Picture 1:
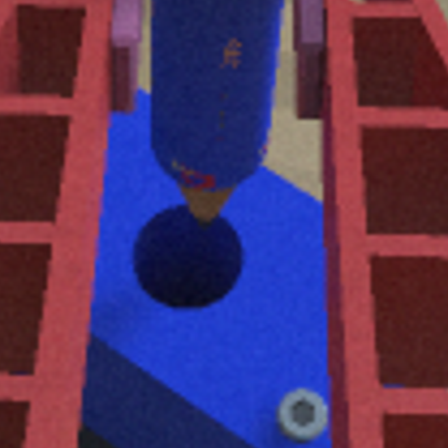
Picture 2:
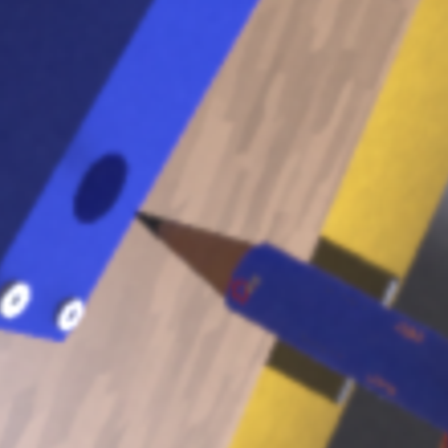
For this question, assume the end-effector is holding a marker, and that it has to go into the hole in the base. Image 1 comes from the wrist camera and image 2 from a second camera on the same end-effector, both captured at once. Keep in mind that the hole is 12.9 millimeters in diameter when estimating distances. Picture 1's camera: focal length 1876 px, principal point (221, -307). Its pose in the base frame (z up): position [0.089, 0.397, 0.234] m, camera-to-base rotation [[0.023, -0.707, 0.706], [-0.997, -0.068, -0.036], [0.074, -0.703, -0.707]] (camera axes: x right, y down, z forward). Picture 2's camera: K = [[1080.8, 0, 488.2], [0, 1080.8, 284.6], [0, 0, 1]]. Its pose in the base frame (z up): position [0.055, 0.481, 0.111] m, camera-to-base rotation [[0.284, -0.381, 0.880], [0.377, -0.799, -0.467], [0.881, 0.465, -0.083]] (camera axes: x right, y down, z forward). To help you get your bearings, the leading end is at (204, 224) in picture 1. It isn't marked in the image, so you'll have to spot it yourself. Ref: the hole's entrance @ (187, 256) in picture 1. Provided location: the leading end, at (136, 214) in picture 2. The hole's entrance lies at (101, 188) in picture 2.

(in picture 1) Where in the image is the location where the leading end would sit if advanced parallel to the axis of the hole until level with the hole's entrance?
(203, 248)

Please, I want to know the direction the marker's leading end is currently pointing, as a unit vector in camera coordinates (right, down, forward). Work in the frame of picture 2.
[-0.87, -0.46, 0.17]

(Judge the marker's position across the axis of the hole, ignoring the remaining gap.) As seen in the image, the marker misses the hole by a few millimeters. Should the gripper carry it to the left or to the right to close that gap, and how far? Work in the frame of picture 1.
To the left, 2 mm

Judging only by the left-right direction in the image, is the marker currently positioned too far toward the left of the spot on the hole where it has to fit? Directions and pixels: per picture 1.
No

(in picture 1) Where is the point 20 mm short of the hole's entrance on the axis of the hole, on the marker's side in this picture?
(189, 178)

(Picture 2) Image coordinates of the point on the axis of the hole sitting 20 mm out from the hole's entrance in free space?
(204, 244)

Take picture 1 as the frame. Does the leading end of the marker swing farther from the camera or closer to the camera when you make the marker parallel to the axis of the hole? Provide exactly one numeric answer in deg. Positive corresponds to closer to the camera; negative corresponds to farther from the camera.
0.2

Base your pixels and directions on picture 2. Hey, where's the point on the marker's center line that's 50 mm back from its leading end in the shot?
(403, 361)

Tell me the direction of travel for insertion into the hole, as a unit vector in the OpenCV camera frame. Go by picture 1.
[-0.02, 0.65, 0.76]

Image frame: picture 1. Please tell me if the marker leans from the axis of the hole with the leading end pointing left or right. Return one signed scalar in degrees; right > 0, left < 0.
-0.4

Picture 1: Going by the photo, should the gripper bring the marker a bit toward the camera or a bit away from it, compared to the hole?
A bit toward the camera, 1 mm.

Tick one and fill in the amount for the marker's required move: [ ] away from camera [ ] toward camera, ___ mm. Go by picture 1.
Toward camera, 1 mm

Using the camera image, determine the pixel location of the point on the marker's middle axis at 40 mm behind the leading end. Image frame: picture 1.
(214, 48)

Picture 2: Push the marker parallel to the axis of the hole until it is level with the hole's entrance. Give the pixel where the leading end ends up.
(103, 196)

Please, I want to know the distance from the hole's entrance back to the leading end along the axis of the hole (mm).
6 mm

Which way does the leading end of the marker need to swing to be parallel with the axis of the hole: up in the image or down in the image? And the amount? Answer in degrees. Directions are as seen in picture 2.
Down, 0.5 degrees

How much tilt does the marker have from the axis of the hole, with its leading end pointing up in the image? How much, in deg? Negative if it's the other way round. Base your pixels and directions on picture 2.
0.5

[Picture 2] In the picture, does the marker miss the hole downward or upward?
It misses downward in the picture.

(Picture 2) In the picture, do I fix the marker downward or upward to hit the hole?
Fix it upward in the picture.
